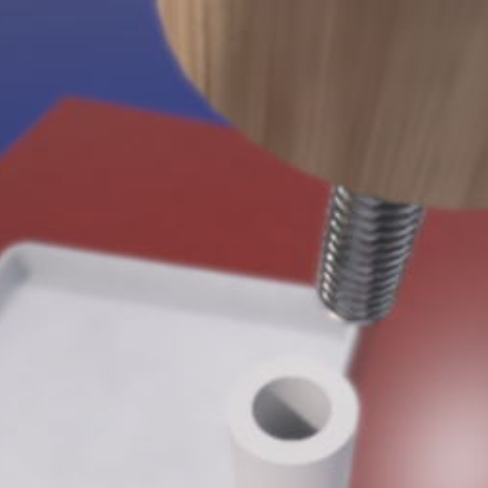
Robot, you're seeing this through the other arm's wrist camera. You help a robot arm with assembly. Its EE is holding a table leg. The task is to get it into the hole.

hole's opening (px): (291, 408)
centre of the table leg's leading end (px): (354, 294)
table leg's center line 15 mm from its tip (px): (397, 123)
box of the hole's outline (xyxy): [251, 376, 331, 441]
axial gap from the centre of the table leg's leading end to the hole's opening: 10.9 mm
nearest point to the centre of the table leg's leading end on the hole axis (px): (291, 317)
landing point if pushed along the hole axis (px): (345, 386)
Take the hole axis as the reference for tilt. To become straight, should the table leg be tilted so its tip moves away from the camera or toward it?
It should be tilted so its tip moves toward the camera.
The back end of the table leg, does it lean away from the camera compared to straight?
No
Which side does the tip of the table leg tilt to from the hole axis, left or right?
left
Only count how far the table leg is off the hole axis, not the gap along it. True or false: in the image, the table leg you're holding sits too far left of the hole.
False
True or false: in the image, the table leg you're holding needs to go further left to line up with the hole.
True
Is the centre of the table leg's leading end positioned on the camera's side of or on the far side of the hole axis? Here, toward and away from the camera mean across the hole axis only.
far side
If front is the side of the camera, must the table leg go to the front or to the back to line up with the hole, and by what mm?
To the front, 2.5 mm.
